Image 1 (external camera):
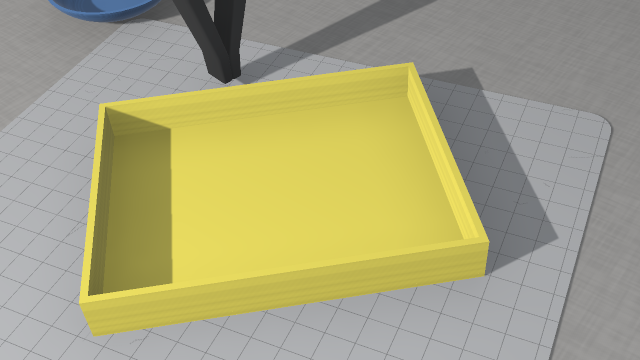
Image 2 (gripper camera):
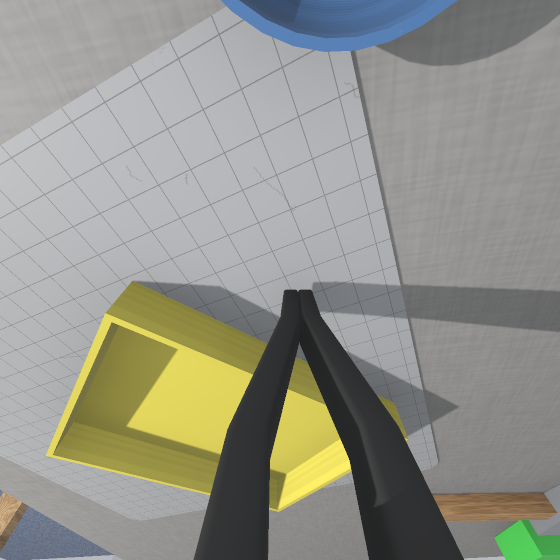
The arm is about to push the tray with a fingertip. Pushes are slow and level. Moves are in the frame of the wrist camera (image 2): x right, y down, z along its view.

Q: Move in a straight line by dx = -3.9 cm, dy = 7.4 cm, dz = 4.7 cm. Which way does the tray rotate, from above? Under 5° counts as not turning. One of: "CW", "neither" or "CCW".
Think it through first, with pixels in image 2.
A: The push goes from (297, 305) to (239, 401).
In image 2, it goes mostly down.
The center of mass is at (227, 419).
The push's line passes through the center of mass.
Pushing down, through the center of mass, slides it with almost no turn.
Answer: neither

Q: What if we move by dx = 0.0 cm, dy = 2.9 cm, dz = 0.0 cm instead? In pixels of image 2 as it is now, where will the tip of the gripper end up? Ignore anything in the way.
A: (297, 357)

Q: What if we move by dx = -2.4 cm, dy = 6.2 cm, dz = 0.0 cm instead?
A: (253, 418)

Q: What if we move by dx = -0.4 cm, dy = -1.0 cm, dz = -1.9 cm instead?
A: (292, 287)
